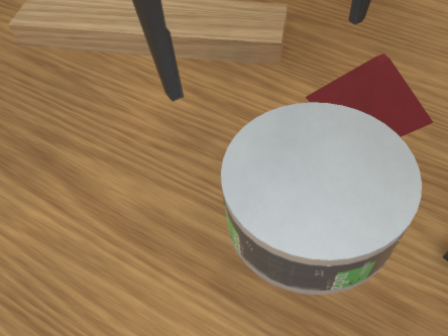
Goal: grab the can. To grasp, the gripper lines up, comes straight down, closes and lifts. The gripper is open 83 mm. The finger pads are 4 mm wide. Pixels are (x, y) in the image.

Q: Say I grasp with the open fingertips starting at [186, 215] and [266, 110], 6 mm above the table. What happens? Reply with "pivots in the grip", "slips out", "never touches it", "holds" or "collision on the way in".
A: never touches it
